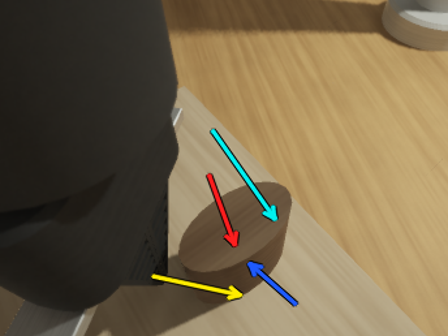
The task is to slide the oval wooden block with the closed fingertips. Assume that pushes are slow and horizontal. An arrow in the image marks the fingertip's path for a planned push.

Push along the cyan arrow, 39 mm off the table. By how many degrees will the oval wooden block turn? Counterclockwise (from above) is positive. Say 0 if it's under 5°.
-41
